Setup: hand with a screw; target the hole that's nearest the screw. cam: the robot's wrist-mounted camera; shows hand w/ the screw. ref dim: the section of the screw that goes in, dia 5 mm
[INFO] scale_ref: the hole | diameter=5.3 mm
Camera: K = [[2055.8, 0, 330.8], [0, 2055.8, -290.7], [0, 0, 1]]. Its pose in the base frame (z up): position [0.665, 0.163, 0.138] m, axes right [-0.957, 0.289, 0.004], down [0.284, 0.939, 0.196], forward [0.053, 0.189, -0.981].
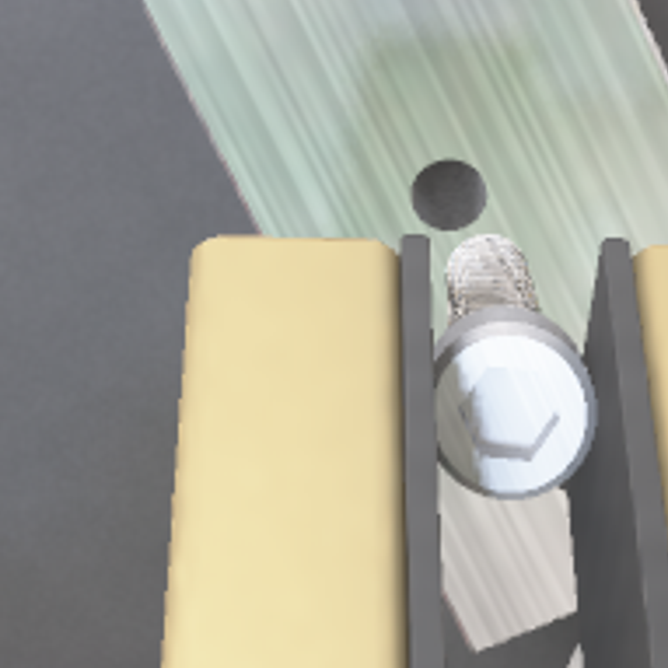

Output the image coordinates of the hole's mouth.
(448, 195)
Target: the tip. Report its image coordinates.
(487, 275)
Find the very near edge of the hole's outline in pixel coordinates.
(443, 159)
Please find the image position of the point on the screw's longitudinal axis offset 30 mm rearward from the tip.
(508, 409)
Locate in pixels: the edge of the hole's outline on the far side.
(454, 230)
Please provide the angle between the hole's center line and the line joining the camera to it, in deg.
25°
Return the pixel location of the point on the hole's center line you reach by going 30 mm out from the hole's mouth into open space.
(481, 432)
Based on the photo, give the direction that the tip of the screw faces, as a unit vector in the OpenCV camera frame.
[0.04, 0.08, 1.00]
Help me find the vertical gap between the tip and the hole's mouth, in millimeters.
19 mm
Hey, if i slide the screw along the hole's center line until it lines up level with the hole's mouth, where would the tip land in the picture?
(465, 143)
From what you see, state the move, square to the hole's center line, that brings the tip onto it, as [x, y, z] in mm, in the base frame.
[2.1, 3.3, 0.0]
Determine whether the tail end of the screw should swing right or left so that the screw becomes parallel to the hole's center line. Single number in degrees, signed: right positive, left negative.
0
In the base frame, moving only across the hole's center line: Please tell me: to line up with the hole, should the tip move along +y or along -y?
+y
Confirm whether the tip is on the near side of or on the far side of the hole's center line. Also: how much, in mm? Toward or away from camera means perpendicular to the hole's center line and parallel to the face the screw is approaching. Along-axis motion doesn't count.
Near side, 4 mm
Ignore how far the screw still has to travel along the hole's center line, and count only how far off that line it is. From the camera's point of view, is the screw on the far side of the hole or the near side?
The near side
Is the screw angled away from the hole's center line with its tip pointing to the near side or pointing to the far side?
Far side
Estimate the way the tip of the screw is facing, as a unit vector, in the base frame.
[0.03, 0.27, -0.96]
